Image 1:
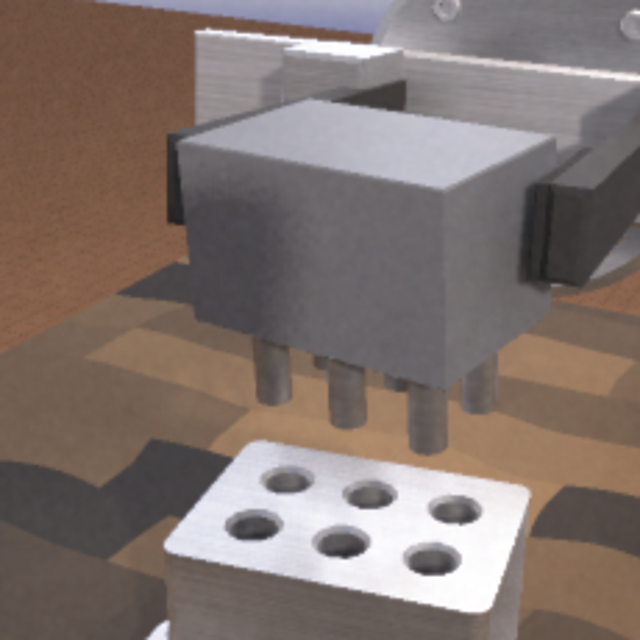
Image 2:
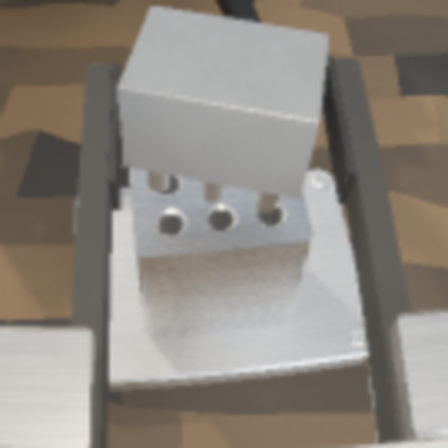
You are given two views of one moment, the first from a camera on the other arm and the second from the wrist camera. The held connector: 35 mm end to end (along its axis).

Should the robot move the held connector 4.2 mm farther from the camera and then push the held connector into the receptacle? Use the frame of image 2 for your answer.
Not yet. Swing the held connector's tail end 3° left, pivoting on its bottom. Turn it 18° counterclockwise, as seen from its tail end. Then make that move, and guide it straight in.
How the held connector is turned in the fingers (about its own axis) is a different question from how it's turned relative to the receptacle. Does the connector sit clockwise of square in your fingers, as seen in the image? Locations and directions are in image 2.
Yes
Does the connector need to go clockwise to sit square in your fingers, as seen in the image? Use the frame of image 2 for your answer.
No
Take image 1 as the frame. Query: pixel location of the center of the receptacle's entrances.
(356, 517)
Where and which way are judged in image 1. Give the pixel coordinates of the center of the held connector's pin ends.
(375, 401)
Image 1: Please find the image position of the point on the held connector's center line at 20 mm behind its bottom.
(371, 257)
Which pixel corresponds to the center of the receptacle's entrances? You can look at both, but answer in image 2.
(218, 197)
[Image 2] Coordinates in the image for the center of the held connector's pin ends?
(217, 173)
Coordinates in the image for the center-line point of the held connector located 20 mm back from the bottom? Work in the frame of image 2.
(223, 112)
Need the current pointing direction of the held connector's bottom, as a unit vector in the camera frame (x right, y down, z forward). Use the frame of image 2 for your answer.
[-0.01, 0.72, 0.69]
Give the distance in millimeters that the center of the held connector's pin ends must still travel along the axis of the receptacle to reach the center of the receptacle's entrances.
15.4 mm
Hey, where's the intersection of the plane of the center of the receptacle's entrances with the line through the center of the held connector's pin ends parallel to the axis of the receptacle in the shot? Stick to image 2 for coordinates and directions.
(215, 211)
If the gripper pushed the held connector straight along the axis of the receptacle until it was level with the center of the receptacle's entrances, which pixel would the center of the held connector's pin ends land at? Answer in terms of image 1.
(372, 502)
